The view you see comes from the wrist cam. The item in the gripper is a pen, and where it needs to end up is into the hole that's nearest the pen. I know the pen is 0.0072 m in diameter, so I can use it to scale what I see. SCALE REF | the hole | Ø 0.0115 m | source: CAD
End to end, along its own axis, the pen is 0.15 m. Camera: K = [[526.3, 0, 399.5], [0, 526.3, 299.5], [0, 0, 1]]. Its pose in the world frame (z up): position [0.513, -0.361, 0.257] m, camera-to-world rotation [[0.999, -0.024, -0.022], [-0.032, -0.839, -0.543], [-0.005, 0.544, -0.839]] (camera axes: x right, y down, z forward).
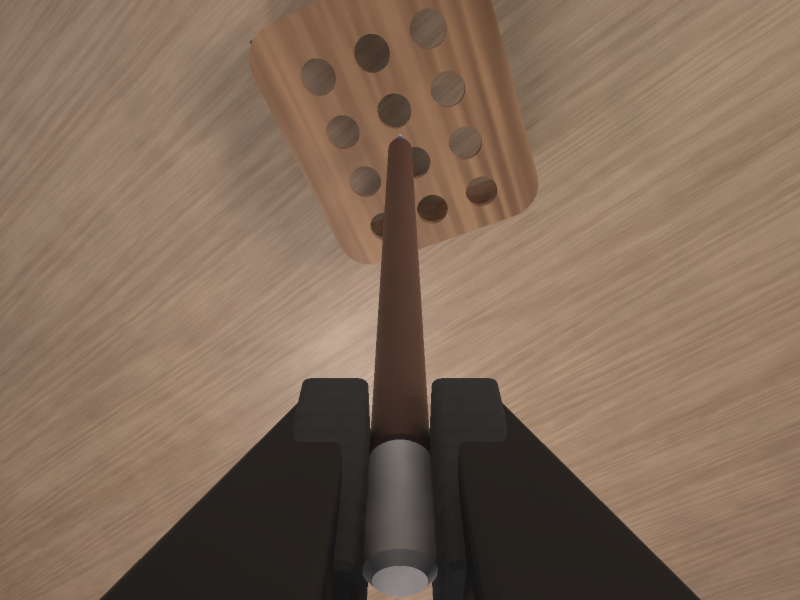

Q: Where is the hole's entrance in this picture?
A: (394, 111)

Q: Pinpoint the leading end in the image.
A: (400, 135)

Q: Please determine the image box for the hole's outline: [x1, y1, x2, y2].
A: [377, 93, 411, 128]

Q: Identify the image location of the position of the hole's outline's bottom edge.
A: (394, 128)

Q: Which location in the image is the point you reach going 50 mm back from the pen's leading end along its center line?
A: (400, 190)

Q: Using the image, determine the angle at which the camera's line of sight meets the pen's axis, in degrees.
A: 15°

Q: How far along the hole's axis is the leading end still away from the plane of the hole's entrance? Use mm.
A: Unclear from nearly end-on: probably 2 to 22 mm. A look from the side would settle it.

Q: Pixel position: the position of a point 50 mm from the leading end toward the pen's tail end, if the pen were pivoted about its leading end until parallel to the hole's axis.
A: (399, 191)

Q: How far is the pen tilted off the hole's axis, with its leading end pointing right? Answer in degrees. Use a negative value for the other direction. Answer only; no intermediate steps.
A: 0

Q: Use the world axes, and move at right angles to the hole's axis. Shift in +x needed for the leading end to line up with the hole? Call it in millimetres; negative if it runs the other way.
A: -1.8

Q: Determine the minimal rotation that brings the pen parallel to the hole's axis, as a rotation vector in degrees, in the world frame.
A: [0, 0, 0]

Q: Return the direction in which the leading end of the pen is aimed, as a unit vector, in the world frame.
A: [0.00, 0.00, -1.00]

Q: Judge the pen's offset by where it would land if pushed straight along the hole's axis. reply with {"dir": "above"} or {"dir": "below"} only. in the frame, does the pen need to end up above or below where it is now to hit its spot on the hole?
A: {"dir": "above"}

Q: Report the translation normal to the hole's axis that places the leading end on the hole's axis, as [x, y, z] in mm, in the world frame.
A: [-1.8, 6.0, 0.0]

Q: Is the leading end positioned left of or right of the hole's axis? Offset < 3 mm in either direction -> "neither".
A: neither

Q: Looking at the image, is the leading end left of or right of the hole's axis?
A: right

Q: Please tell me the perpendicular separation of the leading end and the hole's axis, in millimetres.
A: 6.3 mm

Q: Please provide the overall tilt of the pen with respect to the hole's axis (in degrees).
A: 0°
